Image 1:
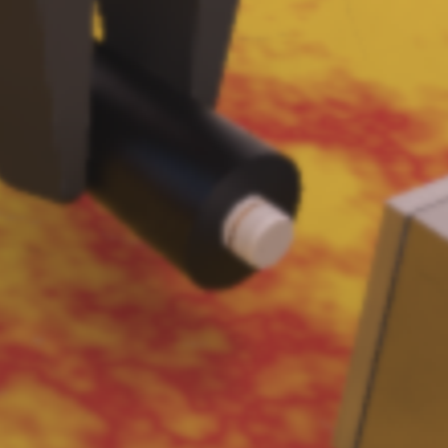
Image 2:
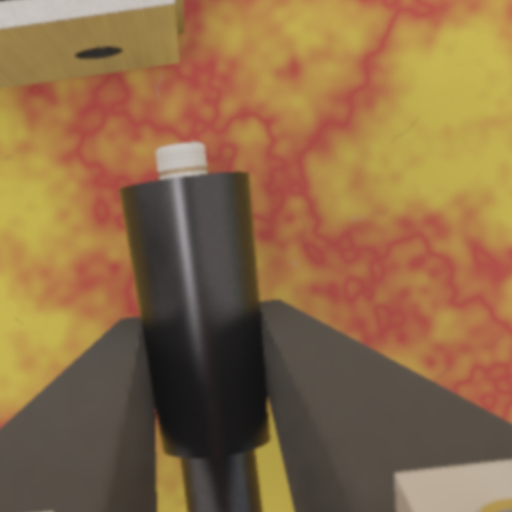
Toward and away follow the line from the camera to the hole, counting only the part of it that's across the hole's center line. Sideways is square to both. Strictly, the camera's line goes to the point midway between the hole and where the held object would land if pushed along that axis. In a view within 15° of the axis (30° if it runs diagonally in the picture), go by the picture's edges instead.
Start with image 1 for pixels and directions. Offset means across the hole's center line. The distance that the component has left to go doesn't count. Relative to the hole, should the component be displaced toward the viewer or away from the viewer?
Away from the viewer
